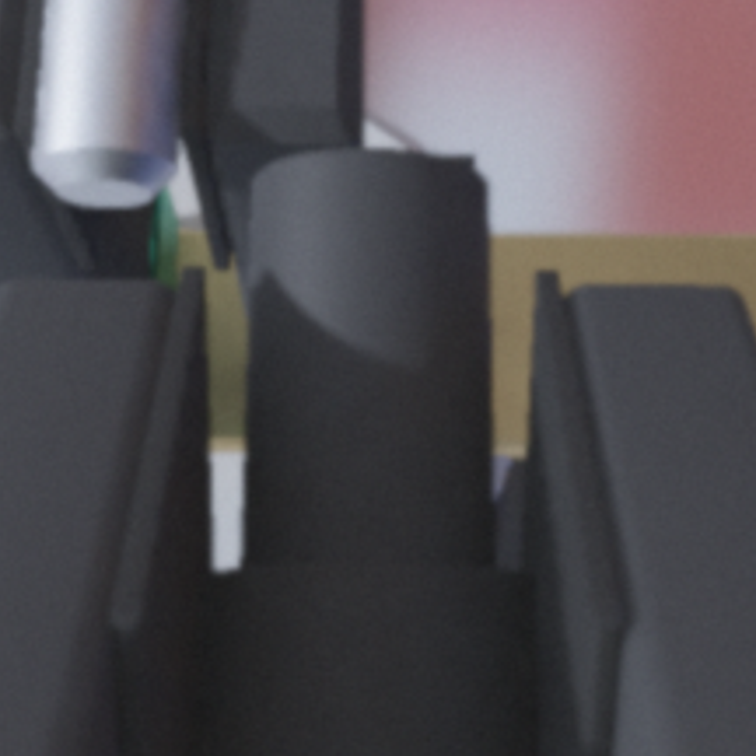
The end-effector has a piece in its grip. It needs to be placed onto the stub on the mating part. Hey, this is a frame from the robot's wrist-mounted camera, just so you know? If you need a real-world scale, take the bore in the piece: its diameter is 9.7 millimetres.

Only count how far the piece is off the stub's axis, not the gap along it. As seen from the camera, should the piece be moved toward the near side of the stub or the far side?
far

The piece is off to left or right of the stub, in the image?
Right

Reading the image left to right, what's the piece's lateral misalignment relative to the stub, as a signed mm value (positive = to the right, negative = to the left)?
+16.2 mm

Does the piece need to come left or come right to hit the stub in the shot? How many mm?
Left, 16.2 mm
